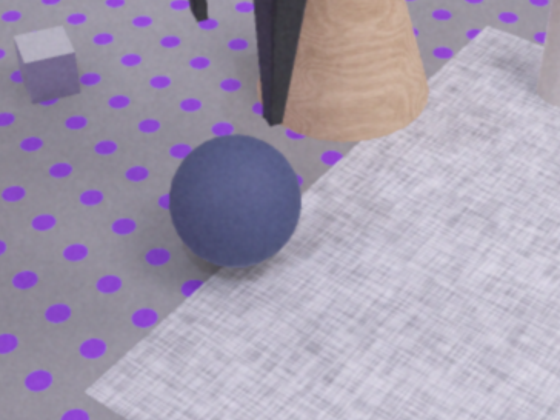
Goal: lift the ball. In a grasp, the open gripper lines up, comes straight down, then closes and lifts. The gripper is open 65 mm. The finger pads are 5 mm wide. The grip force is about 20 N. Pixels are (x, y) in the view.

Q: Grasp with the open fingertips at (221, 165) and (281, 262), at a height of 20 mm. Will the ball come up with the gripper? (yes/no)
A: yes
